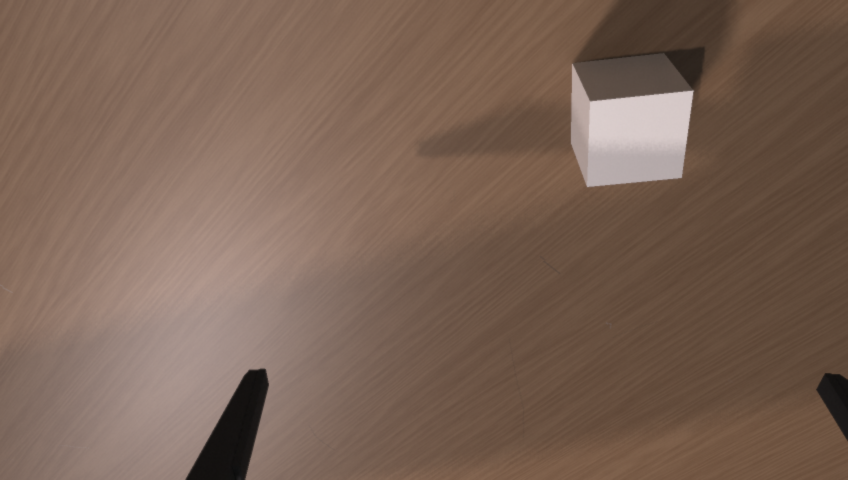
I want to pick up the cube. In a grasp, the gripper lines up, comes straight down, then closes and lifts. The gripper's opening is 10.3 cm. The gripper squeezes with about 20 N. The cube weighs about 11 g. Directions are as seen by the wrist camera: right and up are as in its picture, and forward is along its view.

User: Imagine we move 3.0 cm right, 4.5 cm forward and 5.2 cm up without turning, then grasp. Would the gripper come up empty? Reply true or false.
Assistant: false

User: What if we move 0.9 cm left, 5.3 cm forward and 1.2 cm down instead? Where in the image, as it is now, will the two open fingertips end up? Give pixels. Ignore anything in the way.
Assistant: (282, 379) and (668, 382)

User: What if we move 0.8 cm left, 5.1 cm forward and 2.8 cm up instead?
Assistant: (281, 228) and (671, 231)
